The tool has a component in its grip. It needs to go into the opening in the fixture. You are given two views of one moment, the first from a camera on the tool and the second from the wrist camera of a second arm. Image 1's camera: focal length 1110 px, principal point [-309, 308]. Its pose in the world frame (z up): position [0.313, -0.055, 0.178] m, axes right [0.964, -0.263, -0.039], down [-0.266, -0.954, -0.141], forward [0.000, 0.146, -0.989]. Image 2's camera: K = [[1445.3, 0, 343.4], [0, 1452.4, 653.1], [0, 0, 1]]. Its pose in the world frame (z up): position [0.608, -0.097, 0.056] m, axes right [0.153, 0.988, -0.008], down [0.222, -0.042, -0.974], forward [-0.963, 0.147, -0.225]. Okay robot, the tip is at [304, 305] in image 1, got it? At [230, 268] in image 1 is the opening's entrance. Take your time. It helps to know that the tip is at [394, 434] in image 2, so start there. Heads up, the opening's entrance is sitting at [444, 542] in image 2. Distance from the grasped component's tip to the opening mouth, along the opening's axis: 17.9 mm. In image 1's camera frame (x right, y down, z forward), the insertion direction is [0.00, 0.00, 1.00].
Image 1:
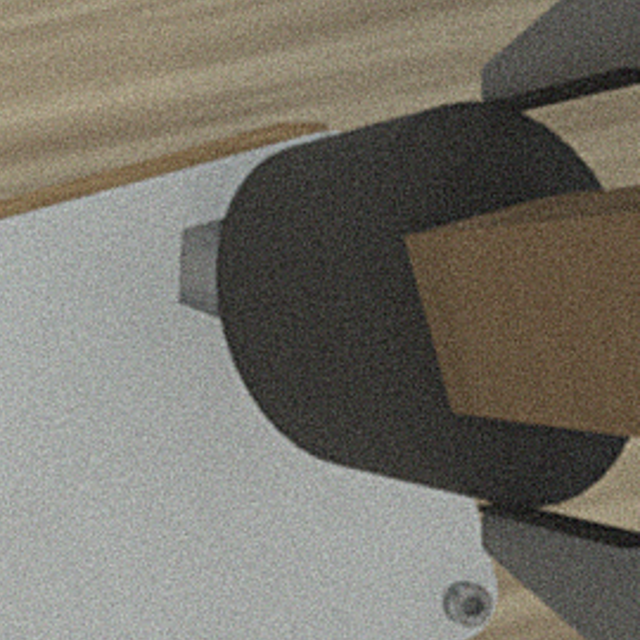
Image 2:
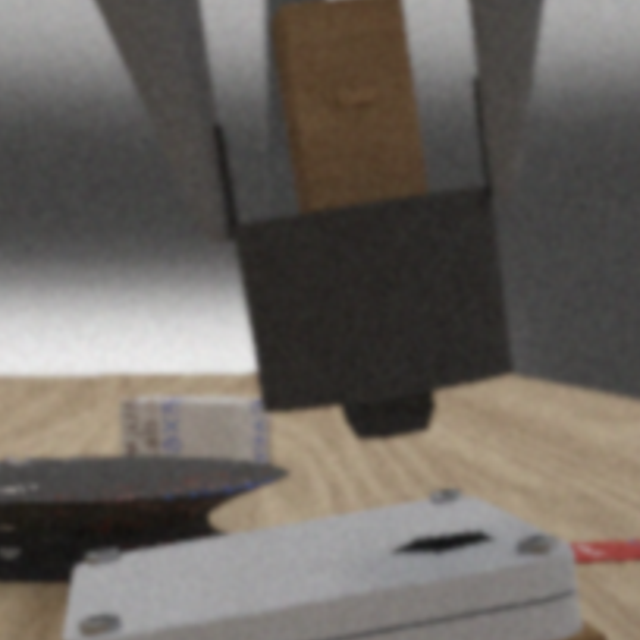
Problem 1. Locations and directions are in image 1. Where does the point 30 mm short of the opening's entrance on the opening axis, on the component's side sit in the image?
[358, 259]
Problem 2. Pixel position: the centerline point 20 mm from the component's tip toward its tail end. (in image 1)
[407, 305]
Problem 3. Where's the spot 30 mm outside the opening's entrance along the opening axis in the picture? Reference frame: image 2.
[417, 349]
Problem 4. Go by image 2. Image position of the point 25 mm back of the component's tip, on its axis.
[371, 267]
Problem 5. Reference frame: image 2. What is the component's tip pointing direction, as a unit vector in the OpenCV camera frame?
[0.15, 0.96, 0.24]
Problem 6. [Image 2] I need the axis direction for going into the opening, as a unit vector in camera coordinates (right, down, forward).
[0.15, 0.96, 0.24]
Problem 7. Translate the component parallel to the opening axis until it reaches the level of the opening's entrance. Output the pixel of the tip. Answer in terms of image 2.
[410, 547]
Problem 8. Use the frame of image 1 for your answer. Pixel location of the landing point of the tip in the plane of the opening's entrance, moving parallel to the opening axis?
[233, 306]
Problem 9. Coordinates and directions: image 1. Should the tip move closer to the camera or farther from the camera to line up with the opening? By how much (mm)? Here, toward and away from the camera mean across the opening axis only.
0 mm
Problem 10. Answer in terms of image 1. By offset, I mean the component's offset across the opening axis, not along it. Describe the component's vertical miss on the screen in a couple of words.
Too far down
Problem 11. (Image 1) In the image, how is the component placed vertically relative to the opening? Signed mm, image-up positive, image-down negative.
-5 mm
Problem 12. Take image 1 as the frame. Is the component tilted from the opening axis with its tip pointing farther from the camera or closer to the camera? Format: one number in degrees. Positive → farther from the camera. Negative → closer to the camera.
0
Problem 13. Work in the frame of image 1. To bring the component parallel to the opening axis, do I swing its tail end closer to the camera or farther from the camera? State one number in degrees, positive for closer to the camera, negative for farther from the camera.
0
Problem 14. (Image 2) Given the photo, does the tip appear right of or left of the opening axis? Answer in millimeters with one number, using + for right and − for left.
-5
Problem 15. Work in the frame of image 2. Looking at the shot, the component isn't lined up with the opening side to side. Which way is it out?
Left
